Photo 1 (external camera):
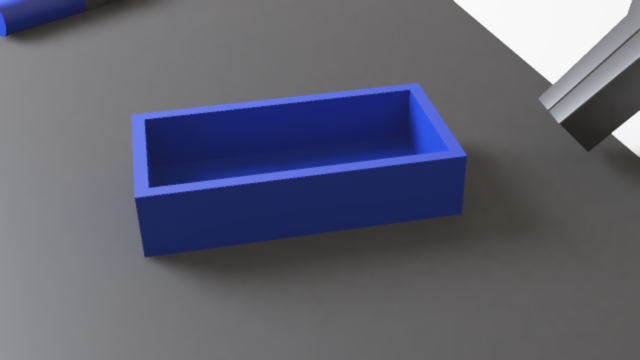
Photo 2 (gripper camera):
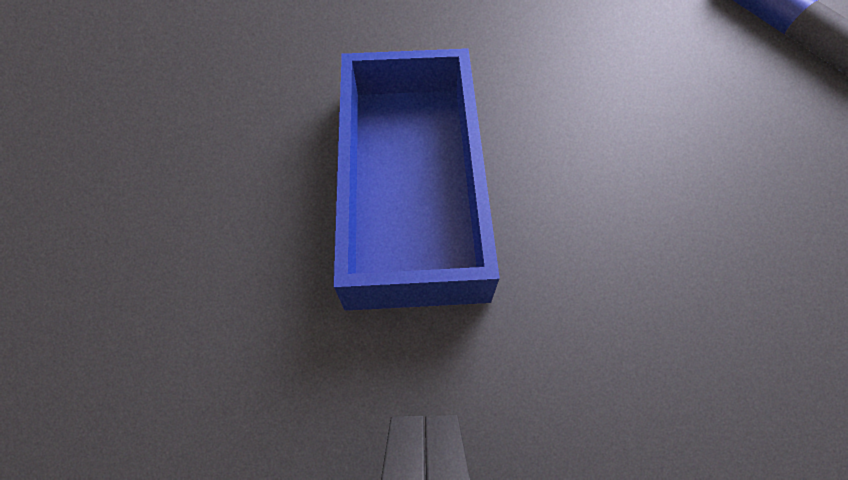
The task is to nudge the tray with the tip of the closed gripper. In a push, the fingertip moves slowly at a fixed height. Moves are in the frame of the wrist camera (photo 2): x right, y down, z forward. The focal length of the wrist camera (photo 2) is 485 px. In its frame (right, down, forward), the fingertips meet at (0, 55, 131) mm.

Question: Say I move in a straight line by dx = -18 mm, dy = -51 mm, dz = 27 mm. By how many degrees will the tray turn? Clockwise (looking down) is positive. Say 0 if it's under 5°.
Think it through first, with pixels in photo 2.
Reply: The push goes from (424, 442) to (370, 250).
In photo 2, it goes mostly up.
The center of mass is at (411, 174). Projected to the push's height, it's at (411, 166).
The push's line passes left of the center of mass.
Pushing up, left of the center of mass, turns it clockwise.
Answer: 7
